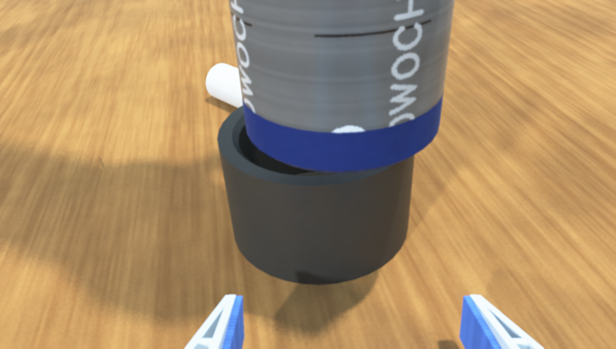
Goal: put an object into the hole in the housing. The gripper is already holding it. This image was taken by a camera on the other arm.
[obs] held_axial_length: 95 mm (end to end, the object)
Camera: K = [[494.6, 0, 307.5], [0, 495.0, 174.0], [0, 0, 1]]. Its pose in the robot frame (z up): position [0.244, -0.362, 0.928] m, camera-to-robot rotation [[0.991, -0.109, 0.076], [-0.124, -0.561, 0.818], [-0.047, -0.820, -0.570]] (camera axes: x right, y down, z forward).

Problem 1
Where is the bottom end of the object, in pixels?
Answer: x=341, y=123
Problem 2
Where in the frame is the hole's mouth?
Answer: x=316, y=127
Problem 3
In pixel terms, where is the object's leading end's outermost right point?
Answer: x=429, y=120
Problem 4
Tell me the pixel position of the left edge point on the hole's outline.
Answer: x=238, y=130
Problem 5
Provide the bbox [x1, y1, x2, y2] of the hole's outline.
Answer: [238, 93, 394, 172]
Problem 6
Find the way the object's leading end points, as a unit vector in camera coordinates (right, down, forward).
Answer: [0.05, 0.82, 0.57]
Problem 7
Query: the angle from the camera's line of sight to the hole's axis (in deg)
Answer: 61°
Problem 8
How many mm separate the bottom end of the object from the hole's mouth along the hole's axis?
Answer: 17.0 mm
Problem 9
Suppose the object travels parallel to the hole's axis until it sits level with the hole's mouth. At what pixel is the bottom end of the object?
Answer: x=341, y=173
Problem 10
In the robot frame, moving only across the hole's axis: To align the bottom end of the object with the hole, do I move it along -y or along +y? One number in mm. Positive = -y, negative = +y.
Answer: -29.0
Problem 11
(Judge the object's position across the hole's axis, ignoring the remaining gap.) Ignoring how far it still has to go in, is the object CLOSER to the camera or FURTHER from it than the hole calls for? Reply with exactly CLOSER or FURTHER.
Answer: CLOSER
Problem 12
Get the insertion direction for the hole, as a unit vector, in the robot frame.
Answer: [0.00, 0.00, -1.00]
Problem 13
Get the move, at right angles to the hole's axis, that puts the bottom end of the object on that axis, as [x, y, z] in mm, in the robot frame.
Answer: [-3.8, 29.0, 0.0]
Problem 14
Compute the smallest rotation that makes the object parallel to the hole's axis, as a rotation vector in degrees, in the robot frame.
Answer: [0, 0, 0]
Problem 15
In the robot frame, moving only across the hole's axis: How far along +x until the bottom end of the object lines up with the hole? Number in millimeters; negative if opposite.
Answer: -3.8
